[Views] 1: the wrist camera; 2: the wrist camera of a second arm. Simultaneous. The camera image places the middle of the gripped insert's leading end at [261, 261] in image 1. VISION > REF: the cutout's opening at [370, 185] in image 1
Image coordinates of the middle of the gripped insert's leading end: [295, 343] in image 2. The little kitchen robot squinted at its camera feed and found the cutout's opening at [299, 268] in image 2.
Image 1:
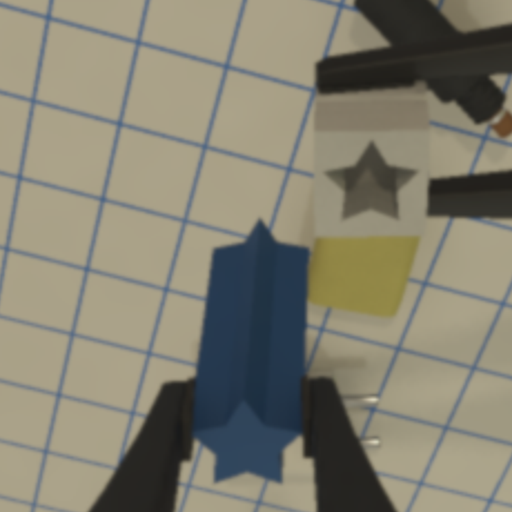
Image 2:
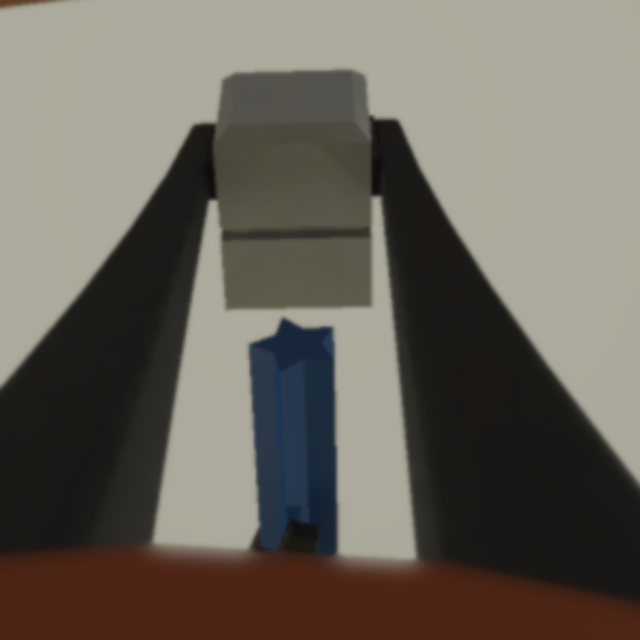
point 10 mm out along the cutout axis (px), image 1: [372, 219]
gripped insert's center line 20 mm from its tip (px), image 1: [254, 346]
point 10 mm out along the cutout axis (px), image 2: [302, 333]
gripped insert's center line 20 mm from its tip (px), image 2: [299, 450]
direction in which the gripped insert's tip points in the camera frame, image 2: [-0.04, -0.87, -0.49]
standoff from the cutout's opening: 23.2 mm
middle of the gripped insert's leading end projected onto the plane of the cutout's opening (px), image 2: [289, 205]
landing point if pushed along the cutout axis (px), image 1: [268, 177]

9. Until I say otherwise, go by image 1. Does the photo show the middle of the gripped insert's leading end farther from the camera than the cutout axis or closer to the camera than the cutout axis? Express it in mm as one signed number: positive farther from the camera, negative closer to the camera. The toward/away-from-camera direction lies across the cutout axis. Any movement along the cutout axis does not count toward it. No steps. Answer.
-1.0

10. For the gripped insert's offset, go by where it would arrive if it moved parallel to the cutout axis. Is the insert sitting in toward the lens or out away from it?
in

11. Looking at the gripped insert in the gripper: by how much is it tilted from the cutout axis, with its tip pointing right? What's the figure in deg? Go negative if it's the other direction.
0

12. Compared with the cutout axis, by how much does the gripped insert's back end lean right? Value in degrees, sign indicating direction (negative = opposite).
0

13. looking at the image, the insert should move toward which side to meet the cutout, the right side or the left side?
the right side

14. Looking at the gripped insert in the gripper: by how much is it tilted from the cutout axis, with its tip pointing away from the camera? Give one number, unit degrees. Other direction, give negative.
0
